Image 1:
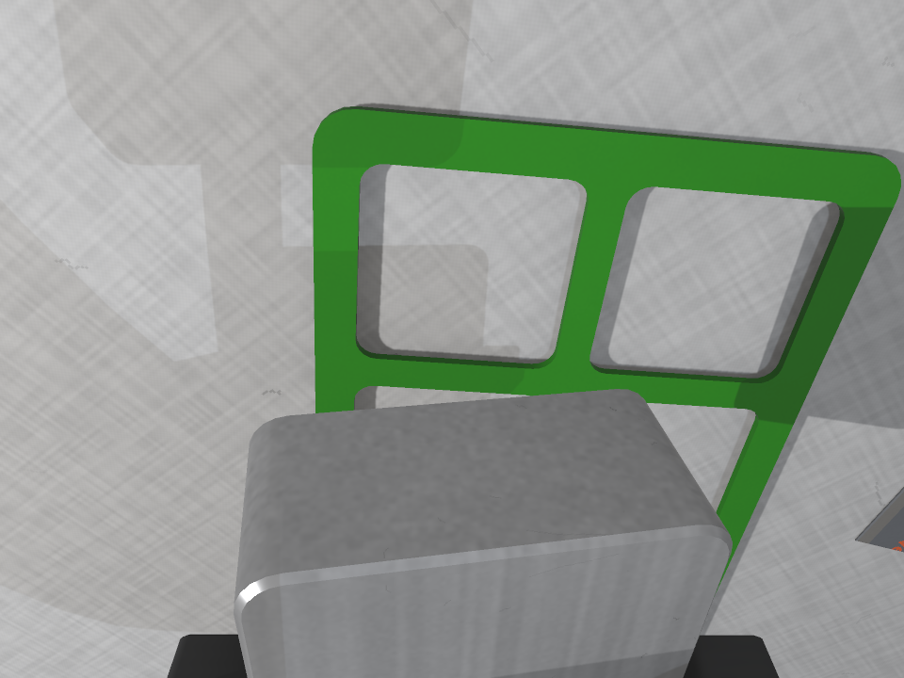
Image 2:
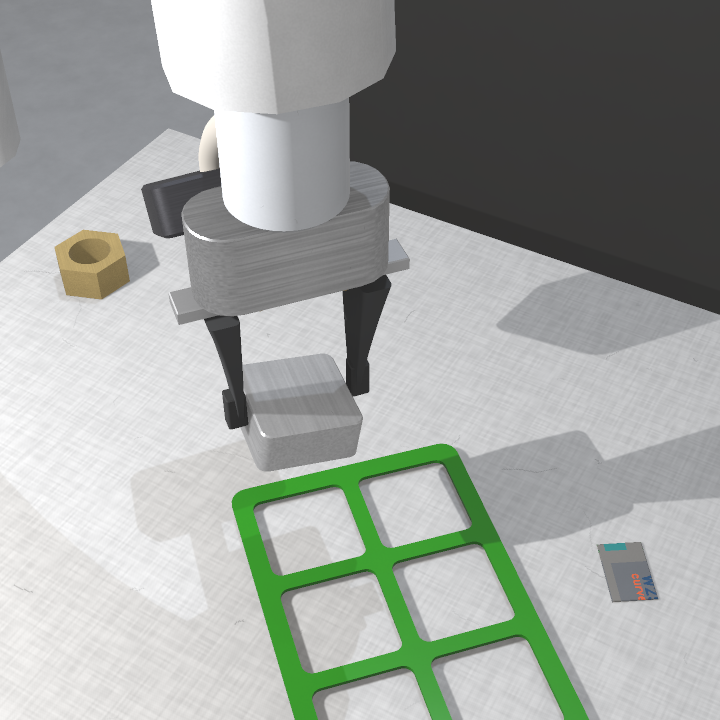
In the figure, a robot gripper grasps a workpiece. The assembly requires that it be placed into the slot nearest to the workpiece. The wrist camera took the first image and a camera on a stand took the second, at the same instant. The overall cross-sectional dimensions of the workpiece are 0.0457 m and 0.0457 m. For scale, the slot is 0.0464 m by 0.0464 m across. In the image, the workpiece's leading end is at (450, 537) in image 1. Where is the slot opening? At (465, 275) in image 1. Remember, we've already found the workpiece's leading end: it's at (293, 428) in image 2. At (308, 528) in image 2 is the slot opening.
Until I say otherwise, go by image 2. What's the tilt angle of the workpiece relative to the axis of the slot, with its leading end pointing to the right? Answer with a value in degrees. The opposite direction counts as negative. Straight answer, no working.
-8

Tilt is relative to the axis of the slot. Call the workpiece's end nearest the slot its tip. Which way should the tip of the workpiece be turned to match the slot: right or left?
Right

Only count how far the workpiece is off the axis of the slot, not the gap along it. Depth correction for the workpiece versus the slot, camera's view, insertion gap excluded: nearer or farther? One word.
farther

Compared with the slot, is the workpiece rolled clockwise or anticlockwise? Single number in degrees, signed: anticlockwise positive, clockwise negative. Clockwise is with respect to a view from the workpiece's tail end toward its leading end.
+3

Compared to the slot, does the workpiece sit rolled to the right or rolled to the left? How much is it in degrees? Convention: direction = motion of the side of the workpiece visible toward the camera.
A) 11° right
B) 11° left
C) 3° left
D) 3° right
D

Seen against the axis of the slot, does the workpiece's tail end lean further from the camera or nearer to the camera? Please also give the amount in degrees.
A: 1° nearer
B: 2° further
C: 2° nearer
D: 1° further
B

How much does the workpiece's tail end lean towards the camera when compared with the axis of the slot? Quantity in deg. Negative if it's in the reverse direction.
-2
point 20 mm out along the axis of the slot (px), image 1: (469, 324)
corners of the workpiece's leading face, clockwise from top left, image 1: (251, 419), (645, 387), (590, 621), (289, 661)
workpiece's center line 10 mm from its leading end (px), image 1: (465, 604)
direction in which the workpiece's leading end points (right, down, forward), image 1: [-0.17, -0.55, 0.82]
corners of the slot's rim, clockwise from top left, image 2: (251, 503), (340, 482), (368, 553), (274, 577)
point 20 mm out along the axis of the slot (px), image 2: (307, 502)
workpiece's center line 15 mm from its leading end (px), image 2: (296, 403)
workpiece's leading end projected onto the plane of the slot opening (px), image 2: (299, 530)
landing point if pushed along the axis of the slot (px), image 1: (443, 273)

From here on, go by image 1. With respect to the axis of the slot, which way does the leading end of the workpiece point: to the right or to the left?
left

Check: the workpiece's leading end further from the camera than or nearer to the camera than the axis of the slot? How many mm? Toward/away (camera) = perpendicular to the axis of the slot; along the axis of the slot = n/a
nearer, 1 mm

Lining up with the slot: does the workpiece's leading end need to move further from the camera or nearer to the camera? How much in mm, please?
further, 1 mm
